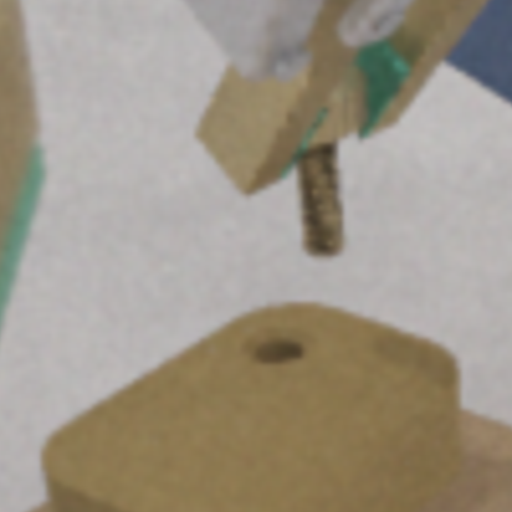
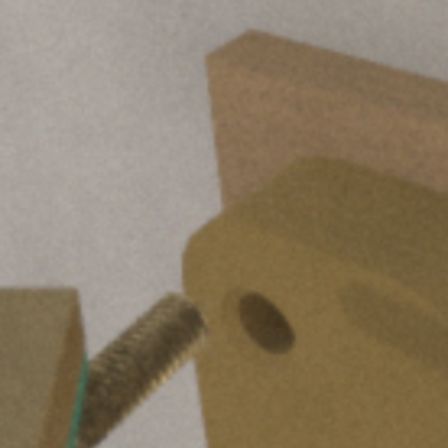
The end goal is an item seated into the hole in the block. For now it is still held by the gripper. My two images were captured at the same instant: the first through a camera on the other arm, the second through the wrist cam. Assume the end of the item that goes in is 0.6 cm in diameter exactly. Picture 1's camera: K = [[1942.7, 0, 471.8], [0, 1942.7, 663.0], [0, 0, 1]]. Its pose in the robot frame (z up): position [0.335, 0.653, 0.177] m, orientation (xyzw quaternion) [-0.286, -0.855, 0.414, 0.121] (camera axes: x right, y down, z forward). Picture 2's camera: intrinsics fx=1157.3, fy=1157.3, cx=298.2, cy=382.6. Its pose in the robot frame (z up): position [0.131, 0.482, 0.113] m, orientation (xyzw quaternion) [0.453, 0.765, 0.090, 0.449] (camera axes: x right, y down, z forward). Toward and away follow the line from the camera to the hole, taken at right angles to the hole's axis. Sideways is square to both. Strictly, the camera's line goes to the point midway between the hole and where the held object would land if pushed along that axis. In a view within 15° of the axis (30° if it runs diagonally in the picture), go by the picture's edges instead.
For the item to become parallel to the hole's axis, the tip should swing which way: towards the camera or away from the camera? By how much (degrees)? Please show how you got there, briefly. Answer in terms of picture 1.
Tip at (324, 248)
10 mm back along its center line: (318, 182)
If it were straight, that would be at (318, 180)
The difference has a component of 2.0 px towards the camera
At about 3.21 px/mm, that's 2.0 / 3.21 = 0.6 mm
Its tail end leans asin(0.6 / 10) = 3° that way, so its tip points away from the camera
Answer: 3° towards

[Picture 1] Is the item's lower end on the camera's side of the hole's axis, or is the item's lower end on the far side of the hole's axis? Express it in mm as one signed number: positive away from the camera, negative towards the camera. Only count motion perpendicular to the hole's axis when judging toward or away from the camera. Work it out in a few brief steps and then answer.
Picture 1: tip at (324, 248), hole at (277, 344)
Picture 2: tip at (187, 318), hole at (258, 330)
Let g be the gap along the axis, d the offset away from picture 1's camera, and s the offset to the right in picture 1
s ≈ 7.6 mm
In picture 1 it looks 12.4 mm out along the axis: 0.87 g + 0.49 d - 0.01 s = 12.4
In picture 2 it looks -5.0 mm across the axis (down is positive): -0.99 d + 0.11 s = -5.0
Solving: g = 11.0 mm, d = 5.9 mm
Answer: 5.9
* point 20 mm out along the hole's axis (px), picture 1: (263, 211)
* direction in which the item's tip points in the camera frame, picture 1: [0.03, 0.74, 0.67]
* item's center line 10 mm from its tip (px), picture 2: (114, 383)
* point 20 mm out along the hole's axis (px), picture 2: (122, 443)
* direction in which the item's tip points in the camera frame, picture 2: [0.57, -0.59, 0.57]
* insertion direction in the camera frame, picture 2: [0.61, -0.54, 0.58]
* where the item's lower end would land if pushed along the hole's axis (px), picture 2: (263, 259)
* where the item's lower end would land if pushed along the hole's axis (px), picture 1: (330, 319)

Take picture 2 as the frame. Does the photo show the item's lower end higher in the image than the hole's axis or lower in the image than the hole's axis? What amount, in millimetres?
5.2 mm higher

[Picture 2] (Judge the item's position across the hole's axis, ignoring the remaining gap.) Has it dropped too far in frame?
No

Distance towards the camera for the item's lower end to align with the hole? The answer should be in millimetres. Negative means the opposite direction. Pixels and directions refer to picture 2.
-8.1

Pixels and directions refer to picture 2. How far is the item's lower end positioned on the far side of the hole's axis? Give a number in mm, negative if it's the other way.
-8.1
